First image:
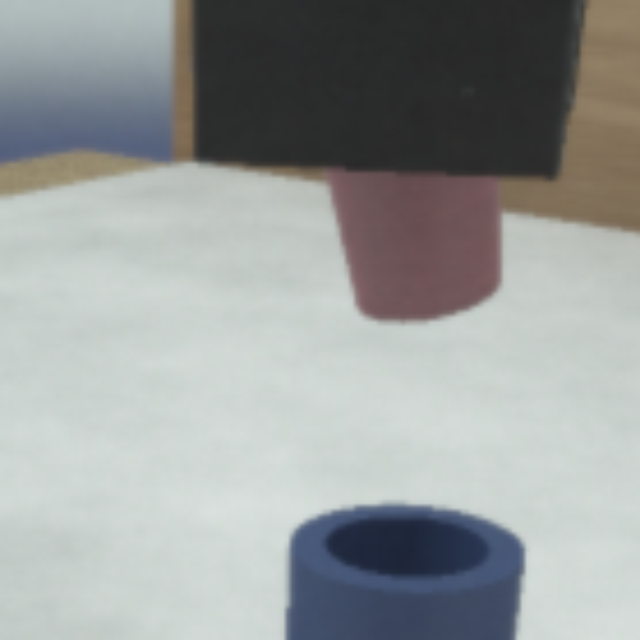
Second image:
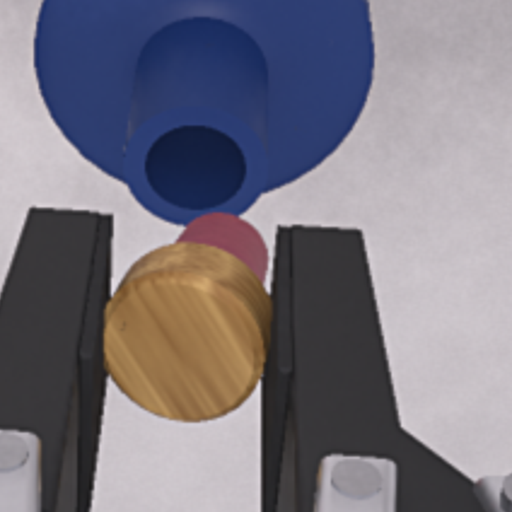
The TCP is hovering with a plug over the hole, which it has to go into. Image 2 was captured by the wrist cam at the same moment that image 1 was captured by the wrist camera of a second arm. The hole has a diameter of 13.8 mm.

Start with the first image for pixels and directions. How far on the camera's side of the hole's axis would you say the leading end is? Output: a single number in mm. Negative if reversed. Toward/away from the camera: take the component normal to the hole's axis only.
-4.1
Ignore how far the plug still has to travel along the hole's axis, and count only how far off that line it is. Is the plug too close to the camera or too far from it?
Too far
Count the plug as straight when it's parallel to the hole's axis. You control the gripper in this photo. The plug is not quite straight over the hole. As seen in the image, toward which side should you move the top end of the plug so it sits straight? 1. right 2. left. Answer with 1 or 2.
1
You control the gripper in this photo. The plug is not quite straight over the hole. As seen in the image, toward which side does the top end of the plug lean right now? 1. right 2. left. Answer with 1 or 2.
2
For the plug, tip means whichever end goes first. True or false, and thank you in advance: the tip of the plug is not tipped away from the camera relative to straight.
False
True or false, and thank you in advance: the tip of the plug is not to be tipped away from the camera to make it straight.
True
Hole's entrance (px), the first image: (406, 545)
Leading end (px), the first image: (428, 290)
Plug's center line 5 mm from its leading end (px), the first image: (420, 228)
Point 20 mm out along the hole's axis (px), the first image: (425, 299)
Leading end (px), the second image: (222, 255)
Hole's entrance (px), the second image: (195, 168)
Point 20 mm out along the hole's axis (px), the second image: (189, 256)
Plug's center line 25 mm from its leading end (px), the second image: (178, 351)
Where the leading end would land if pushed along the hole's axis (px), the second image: (225, 168)
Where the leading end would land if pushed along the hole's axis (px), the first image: (409, 527)
